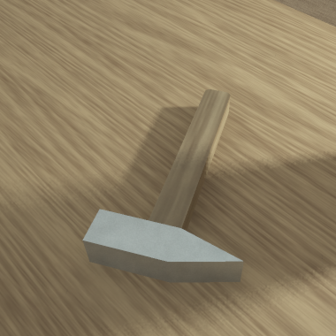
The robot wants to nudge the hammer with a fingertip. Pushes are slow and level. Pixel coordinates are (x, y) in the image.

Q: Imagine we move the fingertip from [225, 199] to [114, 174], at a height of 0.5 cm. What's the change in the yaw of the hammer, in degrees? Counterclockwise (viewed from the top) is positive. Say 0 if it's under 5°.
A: 54

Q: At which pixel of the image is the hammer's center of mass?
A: [156, 239]
